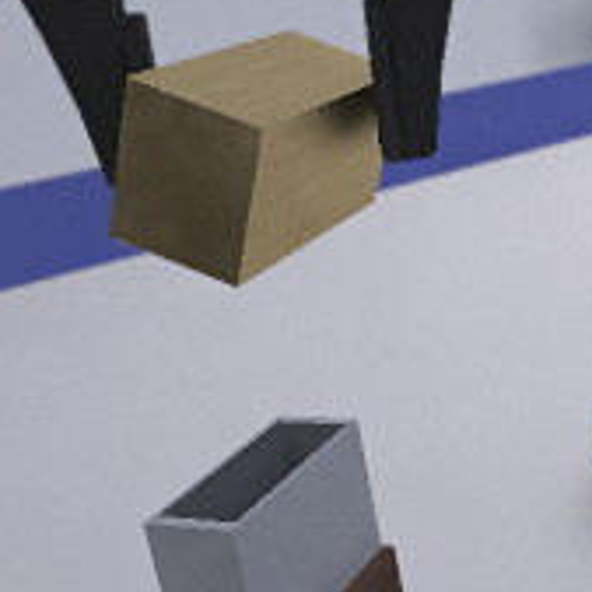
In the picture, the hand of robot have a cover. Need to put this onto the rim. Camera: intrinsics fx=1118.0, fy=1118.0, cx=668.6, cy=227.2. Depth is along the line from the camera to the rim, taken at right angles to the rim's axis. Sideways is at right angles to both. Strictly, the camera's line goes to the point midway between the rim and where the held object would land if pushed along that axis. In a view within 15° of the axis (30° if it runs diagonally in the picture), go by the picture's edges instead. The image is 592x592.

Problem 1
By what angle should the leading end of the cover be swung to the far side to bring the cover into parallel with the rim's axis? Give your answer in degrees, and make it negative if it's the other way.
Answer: -15
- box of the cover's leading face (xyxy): [108, 163, 373, 290]
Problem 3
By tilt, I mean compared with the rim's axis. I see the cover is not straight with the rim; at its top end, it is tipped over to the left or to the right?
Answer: It is tipped to the right.
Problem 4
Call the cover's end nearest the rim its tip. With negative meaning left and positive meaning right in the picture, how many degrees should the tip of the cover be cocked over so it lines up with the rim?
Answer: 17°
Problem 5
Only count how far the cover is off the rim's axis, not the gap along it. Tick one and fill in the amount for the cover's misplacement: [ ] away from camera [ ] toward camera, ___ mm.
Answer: Away from camera, 2.5 mm
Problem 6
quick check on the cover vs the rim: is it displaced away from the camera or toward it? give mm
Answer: away from the camera, 2.5 mm
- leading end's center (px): (254, 219)
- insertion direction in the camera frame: [0.09, 0.95, 0.29]
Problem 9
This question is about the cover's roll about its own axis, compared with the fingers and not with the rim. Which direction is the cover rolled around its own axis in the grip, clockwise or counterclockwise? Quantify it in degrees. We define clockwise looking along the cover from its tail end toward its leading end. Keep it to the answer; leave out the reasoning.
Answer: clockwise, 33°
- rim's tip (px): (258, 467)
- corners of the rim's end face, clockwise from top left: (143, 523), (279, 415), (357, 419), (232, 530)
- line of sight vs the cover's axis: 63°
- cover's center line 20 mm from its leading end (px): (278, 73)
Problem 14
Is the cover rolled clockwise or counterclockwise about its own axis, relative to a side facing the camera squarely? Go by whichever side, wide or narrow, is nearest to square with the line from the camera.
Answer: clockwise
